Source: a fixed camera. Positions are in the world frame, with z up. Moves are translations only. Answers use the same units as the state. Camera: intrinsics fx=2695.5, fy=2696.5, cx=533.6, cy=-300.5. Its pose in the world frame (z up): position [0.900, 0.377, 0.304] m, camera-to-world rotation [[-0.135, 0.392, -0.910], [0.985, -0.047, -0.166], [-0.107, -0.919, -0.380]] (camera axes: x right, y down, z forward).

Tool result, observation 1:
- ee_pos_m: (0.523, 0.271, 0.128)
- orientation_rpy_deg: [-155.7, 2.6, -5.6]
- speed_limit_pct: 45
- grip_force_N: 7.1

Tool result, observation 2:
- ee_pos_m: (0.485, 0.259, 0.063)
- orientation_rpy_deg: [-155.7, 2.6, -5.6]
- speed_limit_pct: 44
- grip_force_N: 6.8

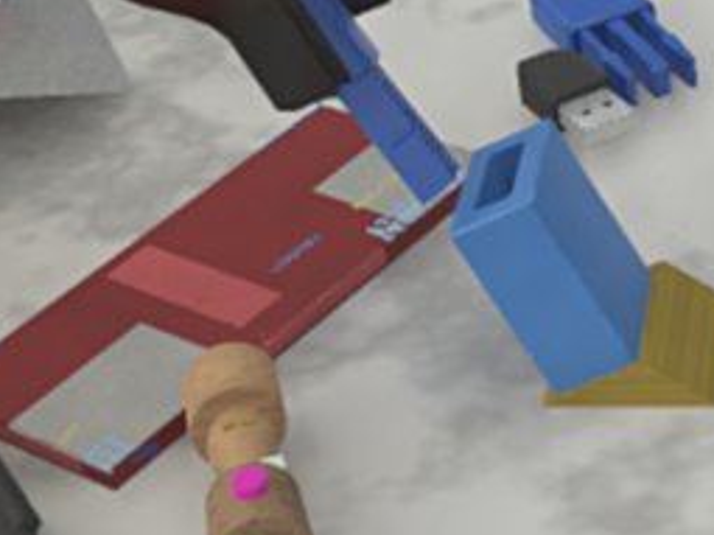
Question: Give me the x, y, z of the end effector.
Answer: (0.485, 0.259, 0.063)
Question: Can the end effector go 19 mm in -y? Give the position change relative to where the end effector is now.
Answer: (0.000, -0.019, 0.000)
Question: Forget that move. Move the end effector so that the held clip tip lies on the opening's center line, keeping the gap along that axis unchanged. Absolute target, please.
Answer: (0.480, 0.267, 0.066)
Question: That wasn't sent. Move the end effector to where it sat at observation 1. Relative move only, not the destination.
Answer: (0.038, 0.012, 0.065)
